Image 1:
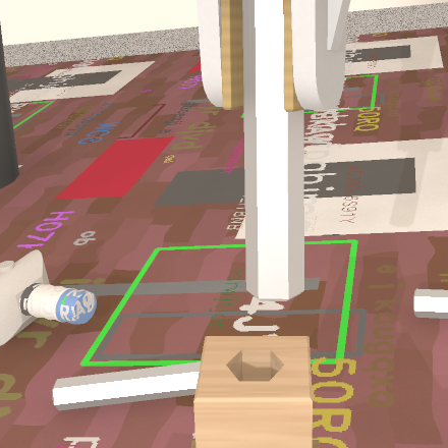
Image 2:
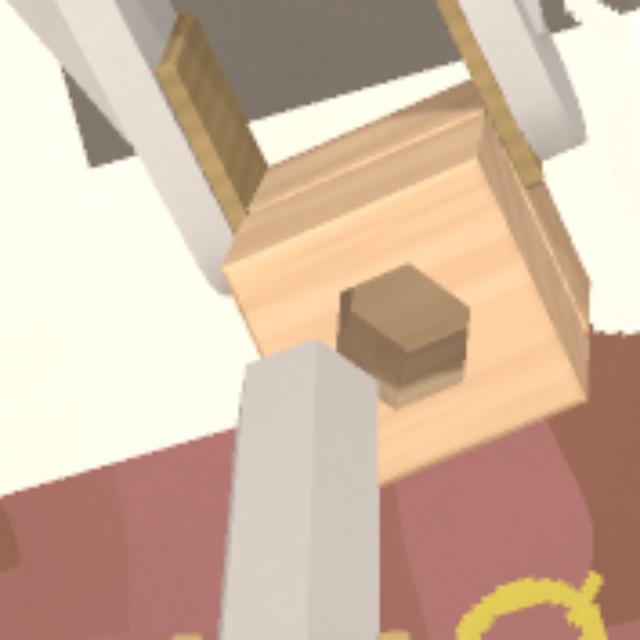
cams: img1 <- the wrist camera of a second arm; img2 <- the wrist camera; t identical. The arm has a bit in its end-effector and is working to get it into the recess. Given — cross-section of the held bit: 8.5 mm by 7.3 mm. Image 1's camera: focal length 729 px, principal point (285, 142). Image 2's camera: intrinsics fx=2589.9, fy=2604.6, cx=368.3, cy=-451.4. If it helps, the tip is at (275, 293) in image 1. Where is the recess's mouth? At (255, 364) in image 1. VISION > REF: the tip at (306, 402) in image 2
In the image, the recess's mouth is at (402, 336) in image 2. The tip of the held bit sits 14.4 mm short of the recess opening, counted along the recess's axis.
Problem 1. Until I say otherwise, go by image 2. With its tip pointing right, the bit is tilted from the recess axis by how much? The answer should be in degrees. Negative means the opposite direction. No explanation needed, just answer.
-8
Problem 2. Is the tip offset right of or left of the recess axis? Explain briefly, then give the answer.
Tip at (306, 402), recess at (402, 336)
Gap along the axis ≈ 14.4 mm
Pushed straight in, it lands at (334, 314)
Its miss has a component of 71.0 px left
Scale that way ≈ 16.51 px/mm
Offset = 71.0 / 16.51 = 4.3 mm
Answer: Left
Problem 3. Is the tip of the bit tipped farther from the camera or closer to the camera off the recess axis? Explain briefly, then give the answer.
If it were straight, the bit would be seen about 22° from end-on
It's seen about 31° from end-on
Its back end leans 31 - 22 = 9° farther from the camera, so its tip points closer to the camera
Answer: Closer
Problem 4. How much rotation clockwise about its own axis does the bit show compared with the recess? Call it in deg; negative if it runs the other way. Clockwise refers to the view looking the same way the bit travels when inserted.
+3
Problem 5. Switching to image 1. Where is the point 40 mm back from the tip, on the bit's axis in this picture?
(273, 14)
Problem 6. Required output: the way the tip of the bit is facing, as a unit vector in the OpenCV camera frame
[0.01, 0.99, 0.13]
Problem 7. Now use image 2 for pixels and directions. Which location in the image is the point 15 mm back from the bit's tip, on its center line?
(300, 568)
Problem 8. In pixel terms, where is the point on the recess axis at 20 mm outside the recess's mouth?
(371, 466)
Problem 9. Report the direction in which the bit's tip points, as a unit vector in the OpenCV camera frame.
[0.00, -0.23, 0.97]
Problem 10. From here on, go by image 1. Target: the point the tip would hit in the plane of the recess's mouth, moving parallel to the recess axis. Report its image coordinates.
(275, 376)
